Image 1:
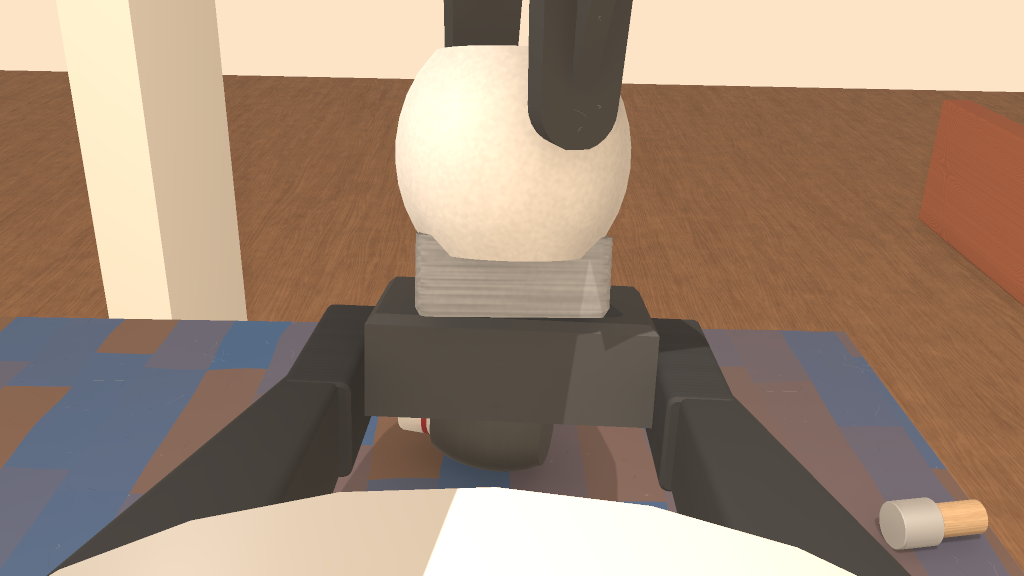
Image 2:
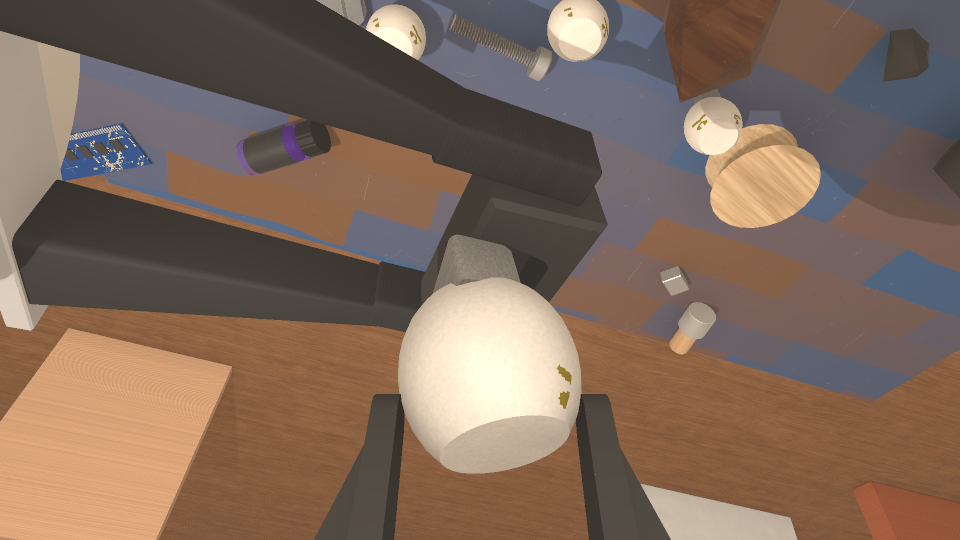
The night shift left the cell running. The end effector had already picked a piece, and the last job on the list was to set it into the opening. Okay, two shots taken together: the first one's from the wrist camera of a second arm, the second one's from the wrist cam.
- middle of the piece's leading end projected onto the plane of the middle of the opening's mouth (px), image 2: (467, 275)
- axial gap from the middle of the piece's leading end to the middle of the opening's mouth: 1.0 mm

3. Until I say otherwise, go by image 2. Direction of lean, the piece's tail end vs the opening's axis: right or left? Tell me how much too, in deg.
5° right

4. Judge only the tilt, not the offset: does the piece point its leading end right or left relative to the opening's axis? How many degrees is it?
5° left

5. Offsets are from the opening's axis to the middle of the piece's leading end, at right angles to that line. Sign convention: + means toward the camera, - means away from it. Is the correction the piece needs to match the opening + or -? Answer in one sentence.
The correction is -.

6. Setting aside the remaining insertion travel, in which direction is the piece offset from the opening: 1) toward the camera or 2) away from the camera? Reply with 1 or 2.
1
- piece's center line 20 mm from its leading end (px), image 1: (512, 176)

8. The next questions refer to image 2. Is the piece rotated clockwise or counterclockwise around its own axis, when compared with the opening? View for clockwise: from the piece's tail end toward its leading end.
counterclockwise

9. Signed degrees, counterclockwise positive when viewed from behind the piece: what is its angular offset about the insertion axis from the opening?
+8

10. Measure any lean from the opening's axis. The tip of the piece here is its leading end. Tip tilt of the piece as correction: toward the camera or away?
As correction, the tip should be tilted 2° away from the camera.

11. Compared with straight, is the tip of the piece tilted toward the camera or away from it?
The tip is tilted 2° toward the camera.
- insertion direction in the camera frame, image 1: [-0.04, 0.97, 0.25]
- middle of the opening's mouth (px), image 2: (499, 291)
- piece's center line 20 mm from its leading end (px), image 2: (485, 359)

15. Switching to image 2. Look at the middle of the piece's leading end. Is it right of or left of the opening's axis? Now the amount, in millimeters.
6.7 mm left

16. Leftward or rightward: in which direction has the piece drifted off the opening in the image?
Leftward
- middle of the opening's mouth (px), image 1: (528, 301)
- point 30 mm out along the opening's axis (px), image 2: (517, 413)
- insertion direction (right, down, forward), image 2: [-0.09, -0.75, 0.65]
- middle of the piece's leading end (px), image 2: (467, 279)
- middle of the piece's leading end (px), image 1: (508, 309)
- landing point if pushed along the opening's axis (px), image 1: (508, 315)
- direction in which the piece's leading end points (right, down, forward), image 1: [-0.03, 0.99, 0.15]
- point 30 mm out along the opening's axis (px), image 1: (537, 112)

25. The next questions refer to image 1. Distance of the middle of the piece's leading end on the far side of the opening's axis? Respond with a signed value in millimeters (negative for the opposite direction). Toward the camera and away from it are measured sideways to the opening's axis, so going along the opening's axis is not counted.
-9.0

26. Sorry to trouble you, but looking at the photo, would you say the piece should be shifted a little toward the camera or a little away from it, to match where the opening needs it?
away
